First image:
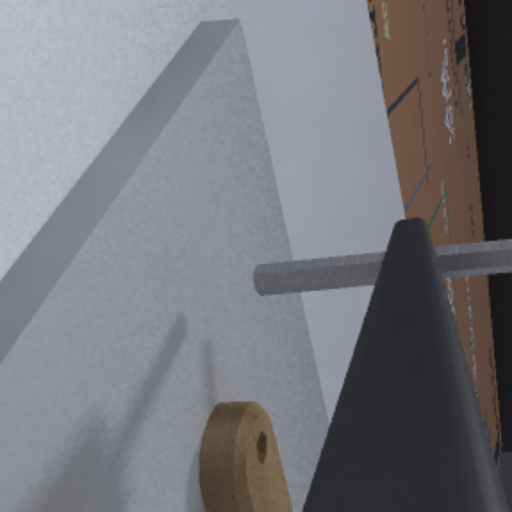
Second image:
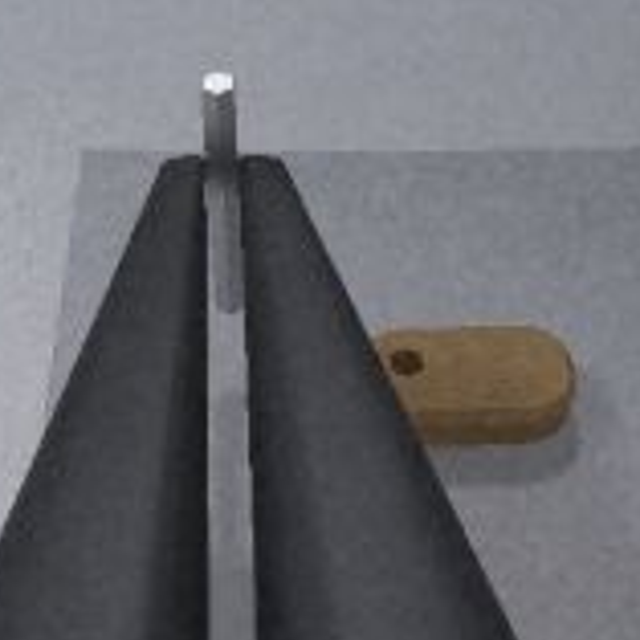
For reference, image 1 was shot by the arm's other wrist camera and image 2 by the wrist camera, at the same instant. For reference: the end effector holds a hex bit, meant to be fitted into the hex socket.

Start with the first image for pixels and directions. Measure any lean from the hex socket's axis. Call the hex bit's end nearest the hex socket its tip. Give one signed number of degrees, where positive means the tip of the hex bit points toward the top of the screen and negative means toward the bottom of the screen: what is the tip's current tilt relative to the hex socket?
-4
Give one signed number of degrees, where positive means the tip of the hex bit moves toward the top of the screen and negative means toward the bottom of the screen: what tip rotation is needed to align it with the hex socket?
4
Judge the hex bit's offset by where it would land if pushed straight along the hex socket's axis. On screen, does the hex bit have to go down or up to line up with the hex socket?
Down
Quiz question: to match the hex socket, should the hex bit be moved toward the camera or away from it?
Away from it
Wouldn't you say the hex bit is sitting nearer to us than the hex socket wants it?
Yes
